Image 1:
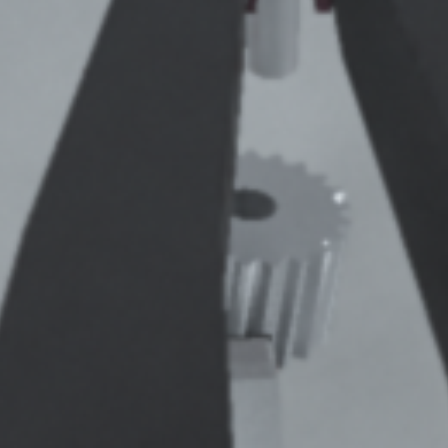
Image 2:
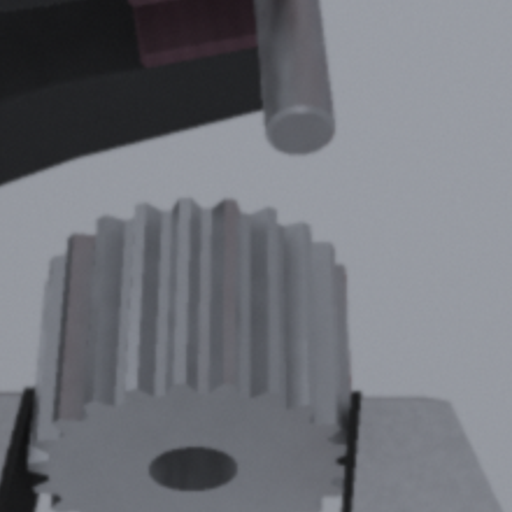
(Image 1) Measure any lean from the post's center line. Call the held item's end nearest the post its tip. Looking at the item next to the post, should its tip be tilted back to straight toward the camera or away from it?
Its tip should be tilted back toward the camera.
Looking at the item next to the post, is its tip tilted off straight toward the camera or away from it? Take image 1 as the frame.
Its tip is tilted off away from the camera.
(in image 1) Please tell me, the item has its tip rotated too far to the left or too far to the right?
Too far to the right.
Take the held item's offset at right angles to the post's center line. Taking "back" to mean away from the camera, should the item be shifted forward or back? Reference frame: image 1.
back
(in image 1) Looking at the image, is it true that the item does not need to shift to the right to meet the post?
No
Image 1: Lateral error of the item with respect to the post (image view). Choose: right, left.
Left
